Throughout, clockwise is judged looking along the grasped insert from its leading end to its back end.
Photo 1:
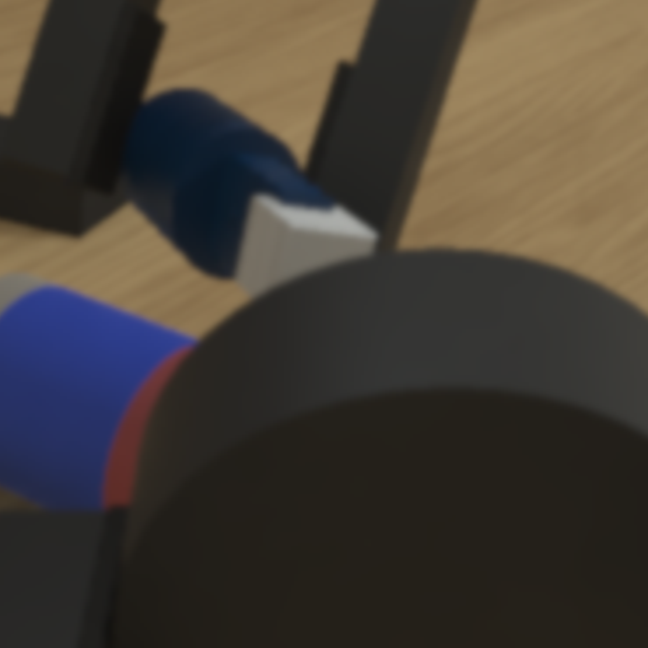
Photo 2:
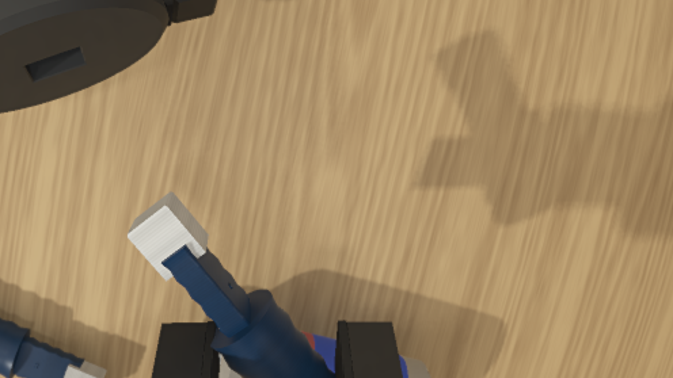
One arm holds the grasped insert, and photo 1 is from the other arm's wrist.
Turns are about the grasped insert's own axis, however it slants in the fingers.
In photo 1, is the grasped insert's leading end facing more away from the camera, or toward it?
toward
